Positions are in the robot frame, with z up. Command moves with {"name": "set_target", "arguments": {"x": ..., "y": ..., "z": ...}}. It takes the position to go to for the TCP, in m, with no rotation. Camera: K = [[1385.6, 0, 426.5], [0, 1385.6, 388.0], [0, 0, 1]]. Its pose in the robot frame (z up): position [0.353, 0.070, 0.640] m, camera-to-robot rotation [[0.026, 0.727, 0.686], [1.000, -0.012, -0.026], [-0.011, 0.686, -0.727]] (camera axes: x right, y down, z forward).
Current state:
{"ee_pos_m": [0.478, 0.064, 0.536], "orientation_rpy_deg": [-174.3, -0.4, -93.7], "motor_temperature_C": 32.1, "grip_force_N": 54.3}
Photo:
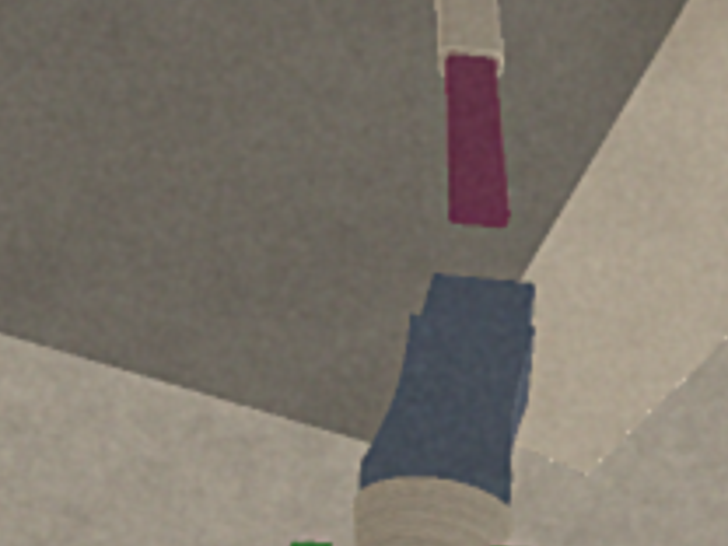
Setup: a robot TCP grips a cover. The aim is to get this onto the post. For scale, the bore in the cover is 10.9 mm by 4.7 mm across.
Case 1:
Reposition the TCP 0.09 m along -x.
{"name": "set_target", "arguments": {"x": 0.388, "y": 0.064, "z": 0.536}}
